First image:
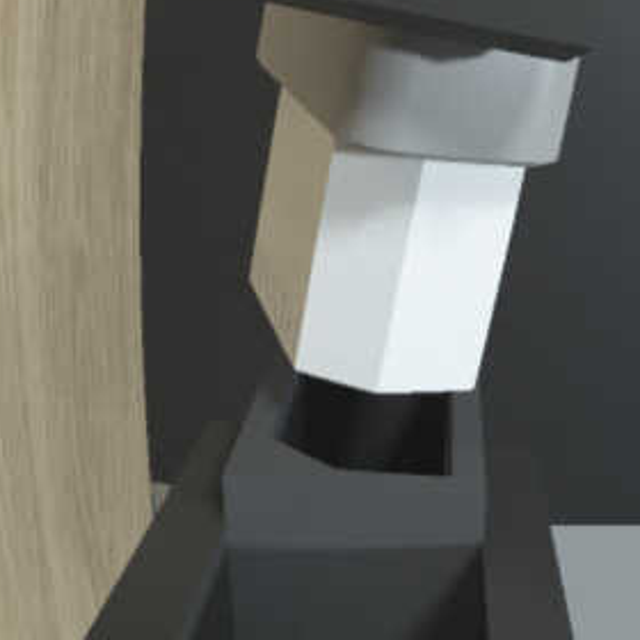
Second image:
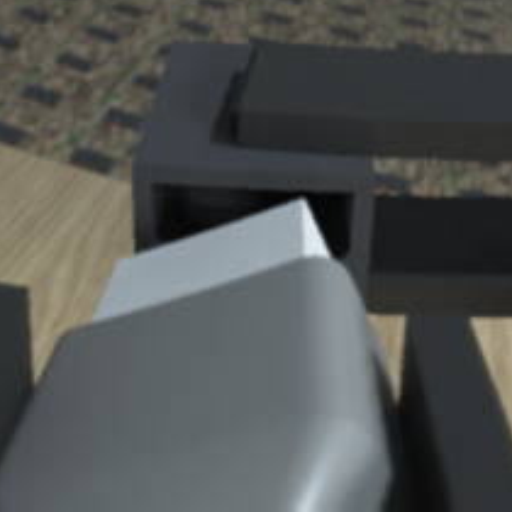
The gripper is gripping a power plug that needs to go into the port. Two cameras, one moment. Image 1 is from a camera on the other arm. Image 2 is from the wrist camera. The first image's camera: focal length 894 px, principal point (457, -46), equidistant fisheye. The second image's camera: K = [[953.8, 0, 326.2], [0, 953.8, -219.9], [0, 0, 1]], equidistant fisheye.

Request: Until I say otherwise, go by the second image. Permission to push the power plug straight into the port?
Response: Not yet. Tilt the power plug's back end 8° farther from the camera, pivoting on its tip. Twist it 24° clockwise, as seen from its back end. Shift the power plug 1.7 mm right and 2.2 mm closer to the camera. Then push it straight in.
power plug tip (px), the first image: (345, 325)
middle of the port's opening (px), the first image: (369, 395)
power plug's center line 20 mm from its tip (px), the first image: (392, 77)
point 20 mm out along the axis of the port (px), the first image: (377, 148)
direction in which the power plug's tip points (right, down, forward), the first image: [-0.20, 0.98, 0.01]
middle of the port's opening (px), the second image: (251, 237)
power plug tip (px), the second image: (232, 278)
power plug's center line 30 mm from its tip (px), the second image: (208, 439)
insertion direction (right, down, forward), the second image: [-0.03, -0.08, 1.00]
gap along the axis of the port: 5.1 mm
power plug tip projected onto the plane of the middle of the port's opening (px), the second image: (234, 252)
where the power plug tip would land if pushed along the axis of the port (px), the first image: (344, 382)
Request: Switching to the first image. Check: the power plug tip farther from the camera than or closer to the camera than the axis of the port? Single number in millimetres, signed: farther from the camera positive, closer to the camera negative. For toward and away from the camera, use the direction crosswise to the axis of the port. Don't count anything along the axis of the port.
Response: 2.0
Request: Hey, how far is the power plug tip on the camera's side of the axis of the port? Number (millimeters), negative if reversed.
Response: -2.0
